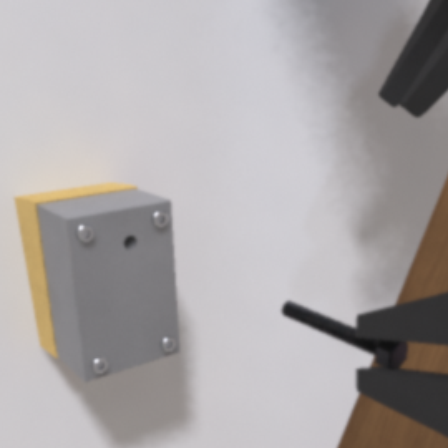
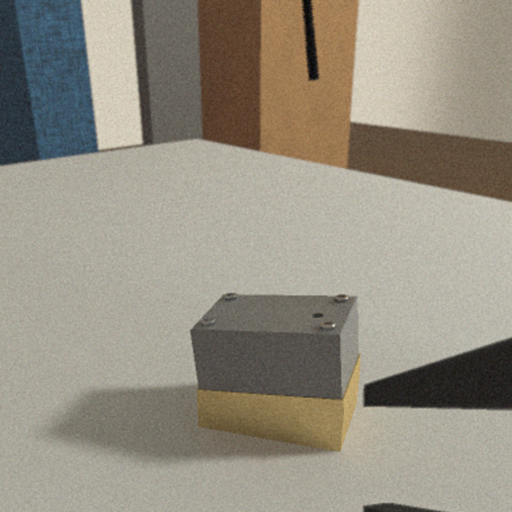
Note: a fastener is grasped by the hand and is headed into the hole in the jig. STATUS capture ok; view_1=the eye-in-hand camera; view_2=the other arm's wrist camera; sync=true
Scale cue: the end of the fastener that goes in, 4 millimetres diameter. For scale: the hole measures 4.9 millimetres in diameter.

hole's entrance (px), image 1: [130, 242]
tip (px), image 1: [286, 308]
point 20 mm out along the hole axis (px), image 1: [159, 256]
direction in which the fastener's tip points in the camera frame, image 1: [-0.64, -0.29, 0.72]
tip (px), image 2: [313, 79]
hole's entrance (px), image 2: [317, 315]
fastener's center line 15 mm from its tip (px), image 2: [309, 26]
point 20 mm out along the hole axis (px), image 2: [315, 264]
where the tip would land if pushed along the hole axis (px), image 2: [323, 315]
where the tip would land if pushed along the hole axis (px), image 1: [129, 236]
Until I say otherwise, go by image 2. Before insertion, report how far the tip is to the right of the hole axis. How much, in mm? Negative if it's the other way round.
+2.2
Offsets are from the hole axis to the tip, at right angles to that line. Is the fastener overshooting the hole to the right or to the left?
right
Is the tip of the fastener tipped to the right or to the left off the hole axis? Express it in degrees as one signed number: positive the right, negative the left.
+3
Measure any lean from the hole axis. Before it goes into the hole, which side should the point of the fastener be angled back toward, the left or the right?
It should be angled back toward the left.
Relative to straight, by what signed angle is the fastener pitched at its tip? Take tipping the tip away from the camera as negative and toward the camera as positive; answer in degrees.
-5°
